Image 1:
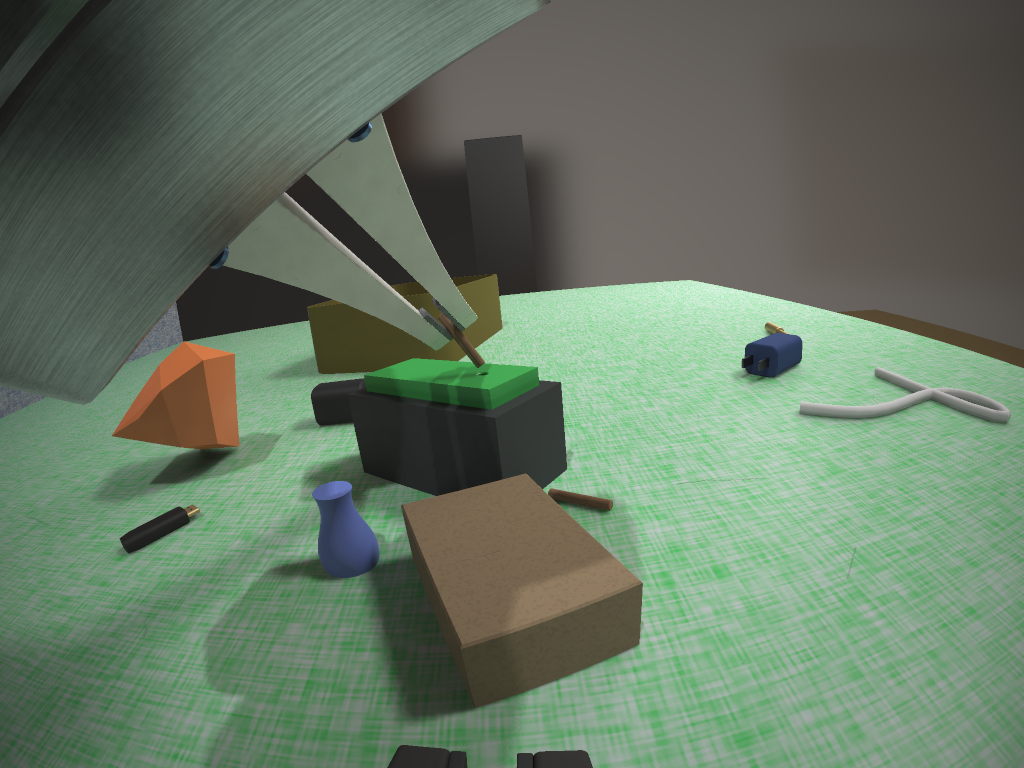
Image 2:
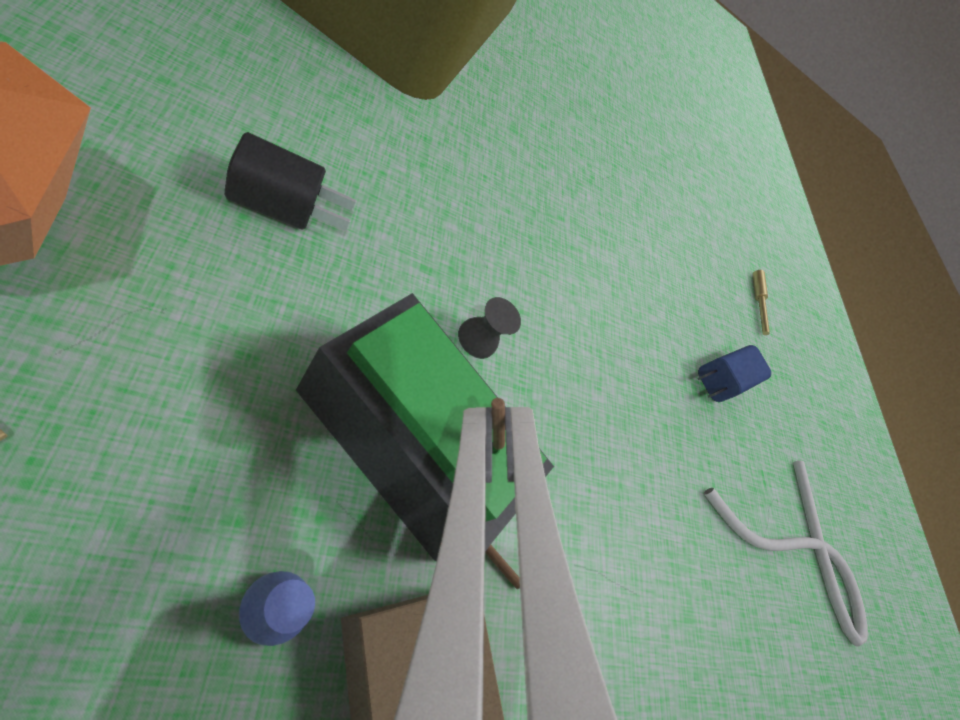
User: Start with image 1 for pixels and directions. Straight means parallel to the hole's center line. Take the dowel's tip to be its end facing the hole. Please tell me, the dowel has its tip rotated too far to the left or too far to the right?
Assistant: Too far to the right.
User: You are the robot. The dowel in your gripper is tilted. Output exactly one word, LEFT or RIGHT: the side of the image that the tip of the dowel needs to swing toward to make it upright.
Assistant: LEFT
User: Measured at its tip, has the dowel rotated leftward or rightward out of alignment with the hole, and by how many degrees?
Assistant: Rightward, 31°
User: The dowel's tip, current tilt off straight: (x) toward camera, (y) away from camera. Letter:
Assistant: x
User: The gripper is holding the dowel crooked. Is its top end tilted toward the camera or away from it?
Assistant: away
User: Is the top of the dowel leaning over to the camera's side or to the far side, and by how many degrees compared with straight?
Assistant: To the far side, 11 degrees.
